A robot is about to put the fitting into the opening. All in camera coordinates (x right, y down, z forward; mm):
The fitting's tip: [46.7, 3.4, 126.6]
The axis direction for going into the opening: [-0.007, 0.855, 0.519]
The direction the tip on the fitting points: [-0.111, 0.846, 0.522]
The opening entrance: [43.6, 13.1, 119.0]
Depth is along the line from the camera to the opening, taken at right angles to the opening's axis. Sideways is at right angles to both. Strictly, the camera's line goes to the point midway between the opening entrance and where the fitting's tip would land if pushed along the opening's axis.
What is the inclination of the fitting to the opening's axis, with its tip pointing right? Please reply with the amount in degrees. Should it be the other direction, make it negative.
-6

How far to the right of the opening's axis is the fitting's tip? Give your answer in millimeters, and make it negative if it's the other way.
-2.0

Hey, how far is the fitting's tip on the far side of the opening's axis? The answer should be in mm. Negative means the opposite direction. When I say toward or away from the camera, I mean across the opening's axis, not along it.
11.8
